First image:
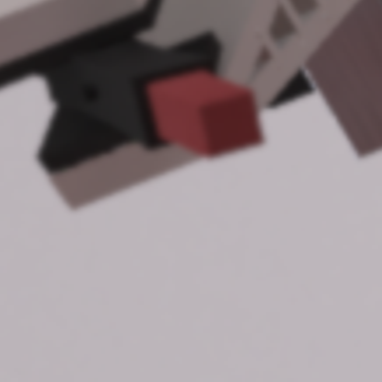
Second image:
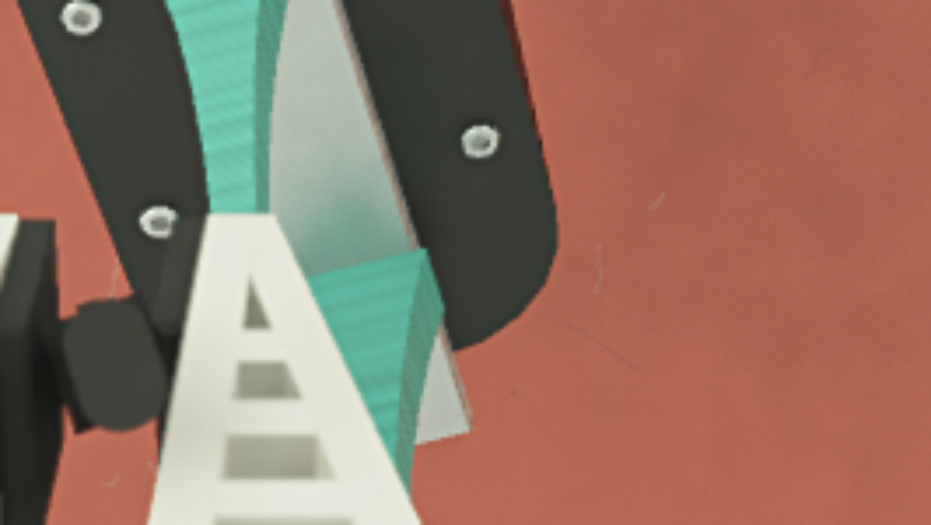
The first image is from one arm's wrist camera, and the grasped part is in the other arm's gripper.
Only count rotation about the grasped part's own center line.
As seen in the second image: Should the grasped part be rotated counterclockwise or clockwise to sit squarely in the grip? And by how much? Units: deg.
19° clockwise
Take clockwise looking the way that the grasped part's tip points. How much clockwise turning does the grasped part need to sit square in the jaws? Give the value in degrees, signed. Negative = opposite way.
19
